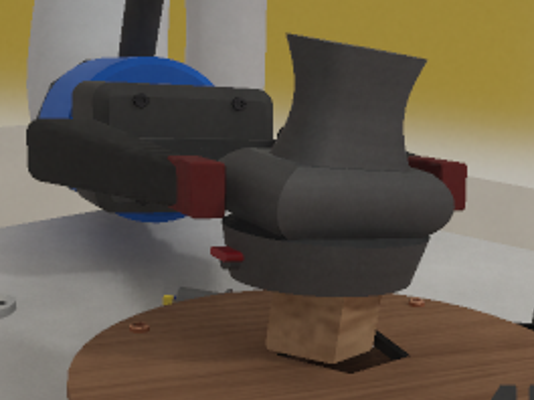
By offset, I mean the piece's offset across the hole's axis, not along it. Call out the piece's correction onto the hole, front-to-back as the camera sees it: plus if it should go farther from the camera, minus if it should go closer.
+2 mm
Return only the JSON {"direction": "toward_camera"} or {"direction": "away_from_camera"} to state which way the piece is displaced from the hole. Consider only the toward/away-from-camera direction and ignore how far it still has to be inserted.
{"direction": "toward_camera"}
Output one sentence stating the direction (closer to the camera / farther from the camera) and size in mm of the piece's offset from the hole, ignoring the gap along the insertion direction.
The piece is 2 mm closer to the camera.
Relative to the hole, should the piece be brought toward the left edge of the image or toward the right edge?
It should be brought toward the right edge.
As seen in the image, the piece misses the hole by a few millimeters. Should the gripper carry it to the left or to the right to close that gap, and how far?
To the right, 7 mm
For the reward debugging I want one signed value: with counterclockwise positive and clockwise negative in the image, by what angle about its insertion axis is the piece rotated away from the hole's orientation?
14°
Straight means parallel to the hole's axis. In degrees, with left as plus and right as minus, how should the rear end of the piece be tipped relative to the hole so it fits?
+5°
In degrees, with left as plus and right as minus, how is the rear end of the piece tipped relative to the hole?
-5°
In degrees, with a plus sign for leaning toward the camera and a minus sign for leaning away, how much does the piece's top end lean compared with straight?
-2°
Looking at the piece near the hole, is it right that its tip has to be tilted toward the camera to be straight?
No
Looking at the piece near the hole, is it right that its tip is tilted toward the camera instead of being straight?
Yes
